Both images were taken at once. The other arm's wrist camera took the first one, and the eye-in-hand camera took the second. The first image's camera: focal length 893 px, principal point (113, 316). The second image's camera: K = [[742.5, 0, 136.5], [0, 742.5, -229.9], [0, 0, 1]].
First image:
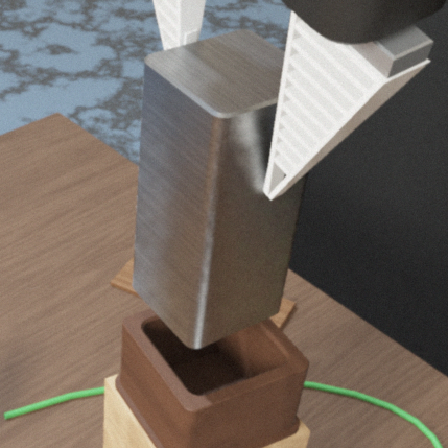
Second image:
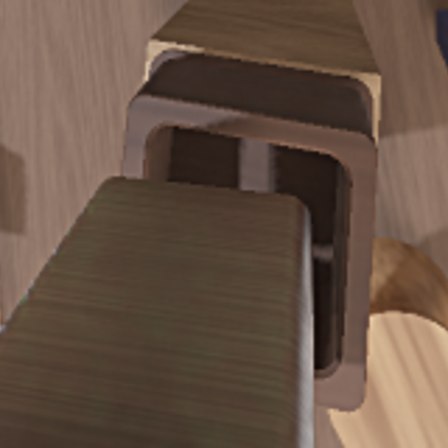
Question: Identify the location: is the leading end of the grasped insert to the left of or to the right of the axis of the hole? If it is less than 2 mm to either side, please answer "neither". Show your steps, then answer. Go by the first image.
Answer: Leading end at (204, 298), hole at (214, 341)
Gap along the axis ≈ 17.2 mm
Pushed straight in, it lands at (200, 334)
Its miss has a component of 14.4 px to the left
Scale that way ≈ 2.82 px/mm
Offset = 14.4 / 2.82 = 5.1 mm
Final answer: Left
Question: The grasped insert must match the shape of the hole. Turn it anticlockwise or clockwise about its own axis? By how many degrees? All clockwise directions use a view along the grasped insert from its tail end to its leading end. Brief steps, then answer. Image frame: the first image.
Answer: Across its leading end, its midline runs from (160, 317) to (247, 281)
Matched to the hole, that would run from (158, 314) to (249, 283)
So it's rolled about 5° anticlockwise
Final answer: Clockwise, 5 degrees
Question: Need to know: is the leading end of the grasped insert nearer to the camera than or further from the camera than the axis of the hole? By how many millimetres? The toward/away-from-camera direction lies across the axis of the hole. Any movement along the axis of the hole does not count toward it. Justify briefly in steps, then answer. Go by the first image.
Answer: The first image: leading end at (204, 298), hole at (214, 341)
The second image: leading end at (200, 300), hole at (239, 245)
Let g be the gap along the axis, d the offset away from the first image's camera, and s the offset to the right in the first image
s ≈ -5.1 mm
In the first image it looks 14.0 mm out along the axis: 0.71 g + 0.7 d + 0.01 s = 14.0
In the second image it looks -4.8 mm across the axis (right is positive): -0.87 d + 0.5 s = -4.8
Solving: g = 17.2 mm, d = 2.6 mm
Final answer: Further, 2.6 mm
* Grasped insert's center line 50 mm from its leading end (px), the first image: (220, 178)
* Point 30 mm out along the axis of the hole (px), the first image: (223, 277)
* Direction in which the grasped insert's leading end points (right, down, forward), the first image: [-0.03, 0.73, 0.69]
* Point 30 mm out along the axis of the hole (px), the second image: (222, 333)
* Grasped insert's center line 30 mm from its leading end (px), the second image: (170, 417)
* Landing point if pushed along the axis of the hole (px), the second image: (212, 253)
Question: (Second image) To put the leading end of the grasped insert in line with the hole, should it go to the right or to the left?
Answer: Right
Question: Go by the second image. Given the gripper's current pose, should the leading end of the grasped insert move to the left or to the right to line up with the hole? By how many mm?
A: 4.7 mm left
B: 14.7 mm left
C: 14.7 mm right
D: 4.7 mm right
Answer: D
